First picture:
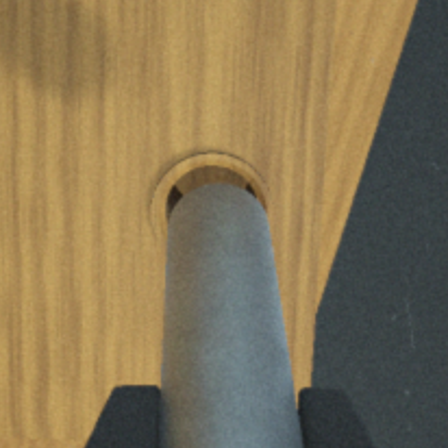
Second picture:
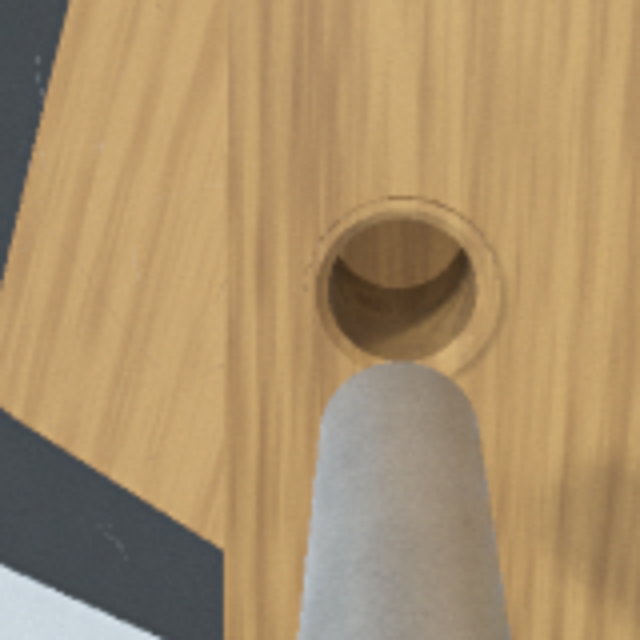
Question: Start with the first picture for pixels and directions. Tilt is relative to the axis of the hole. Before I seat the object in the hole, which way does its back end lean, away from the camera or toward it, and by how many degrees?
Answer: Away from the camera, by 3 degrees.
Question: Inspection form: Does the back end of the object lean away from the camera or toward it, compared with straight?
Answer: The back end leans 3° away from the camera.
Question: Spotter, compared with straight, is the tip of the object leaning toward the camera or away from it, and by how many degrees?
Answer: Toward the camera, 3°
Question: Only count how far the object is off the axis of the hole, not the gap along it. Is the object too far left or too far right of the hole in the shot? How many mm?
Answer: Right, 1.0 mm
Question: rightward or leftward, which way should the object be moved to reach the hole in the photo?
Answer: leftward
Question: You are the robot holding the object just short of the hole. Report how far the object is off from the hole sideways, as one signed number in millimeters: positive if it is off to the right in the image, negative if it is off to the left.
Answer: +1.0 mm
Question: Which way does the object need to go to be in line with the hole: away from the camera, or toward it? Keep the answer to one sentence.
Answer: It needs to go away from the camera.
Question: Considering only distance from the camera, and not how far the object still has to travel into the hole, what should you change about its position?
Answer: Move it farther from the camera
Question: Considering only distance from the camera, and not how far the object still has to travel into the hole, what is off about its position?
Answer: It is too close to the camera
